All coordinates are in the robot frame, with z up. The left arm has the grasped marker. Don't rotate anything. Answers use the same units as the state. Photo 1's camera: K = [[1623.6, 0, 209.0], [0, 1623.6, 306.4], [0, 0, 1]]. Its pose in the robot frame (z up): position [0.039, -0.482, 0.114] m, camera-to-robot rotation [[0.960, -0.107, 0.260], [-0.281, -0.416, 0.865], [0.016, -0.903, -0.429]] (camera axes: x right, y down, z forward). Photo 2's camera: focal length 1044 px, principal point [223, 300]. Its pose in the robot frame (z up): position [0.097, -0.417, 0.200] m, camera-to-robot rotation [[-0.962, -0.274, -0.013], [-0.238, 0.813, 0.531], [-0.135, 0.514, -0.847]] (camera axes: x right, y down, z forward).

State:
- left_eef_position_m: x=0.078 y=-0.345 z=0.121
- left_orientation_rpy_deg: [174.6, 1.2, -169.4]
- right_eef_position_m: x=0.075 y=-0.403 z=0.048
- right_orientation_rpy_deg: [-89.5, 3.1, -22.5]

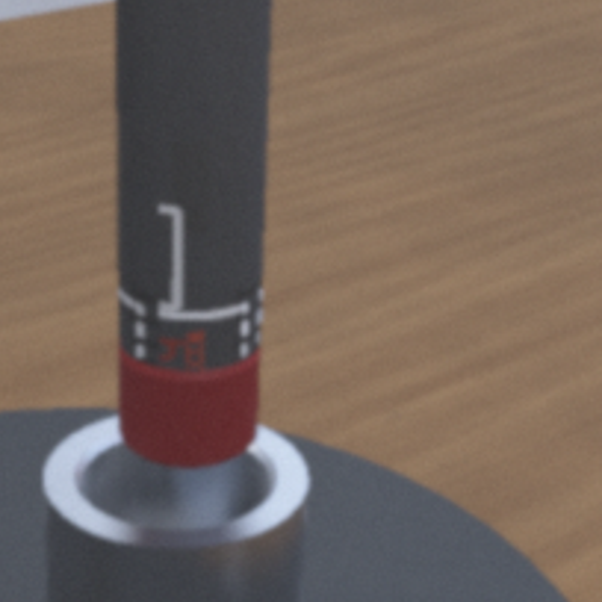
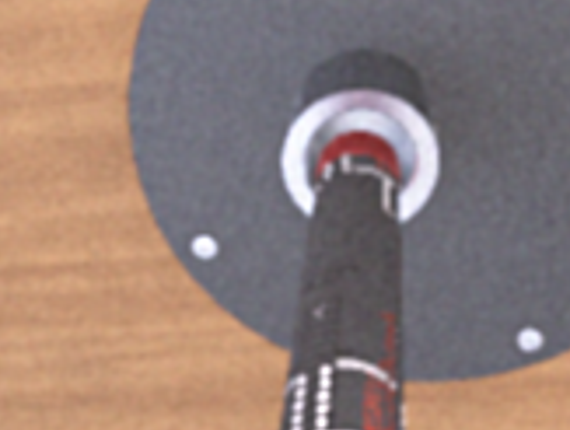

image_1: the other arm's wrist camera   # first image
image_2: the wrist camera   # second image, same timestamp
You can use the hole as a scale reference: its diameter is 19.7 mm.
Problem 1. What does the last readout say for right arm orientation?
[-89.5, 3.1, -22.5]

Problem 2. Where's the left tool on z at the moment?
0.121 m

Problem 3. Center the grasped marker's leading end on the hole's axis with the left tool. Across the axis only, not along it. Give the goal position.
x=0.077 y=-0.343 z=0.121
